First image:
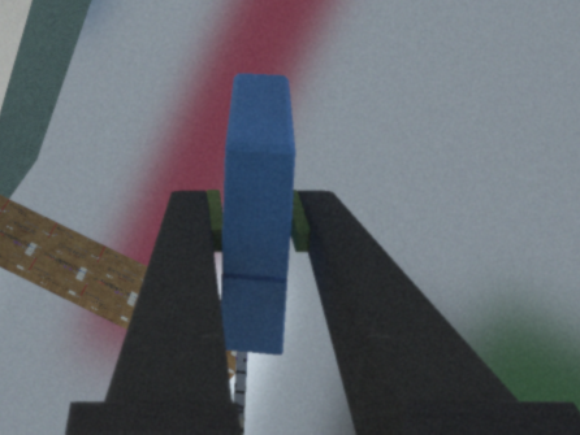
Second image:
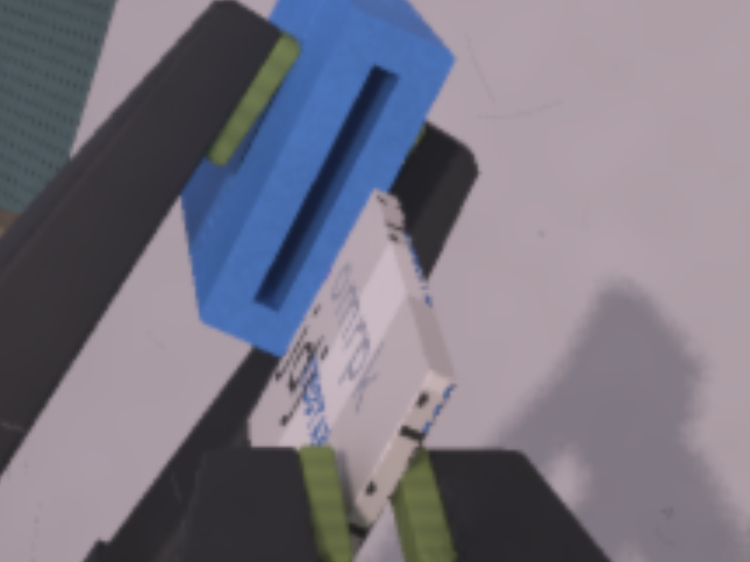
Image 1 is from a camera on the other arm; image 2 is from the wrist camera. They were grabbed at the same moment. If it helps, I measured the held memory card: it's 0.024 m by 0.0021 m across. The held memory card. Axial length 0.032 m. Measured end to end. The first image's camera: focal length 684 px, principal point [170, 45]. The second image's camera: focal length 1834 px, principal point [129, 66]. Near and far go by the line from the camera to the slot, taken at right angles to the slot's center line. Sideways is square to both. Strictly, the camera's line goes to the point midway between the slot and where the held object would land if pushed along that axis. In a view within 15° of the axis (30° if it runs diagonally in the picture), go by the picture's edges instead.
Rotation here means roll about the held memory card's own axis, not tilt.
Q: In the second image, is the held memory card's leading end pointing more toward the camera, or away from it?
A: away
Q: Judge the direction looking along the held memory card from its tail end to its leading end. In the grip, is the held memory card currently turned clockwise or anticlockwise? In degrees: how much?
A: 25 degrees clockwise
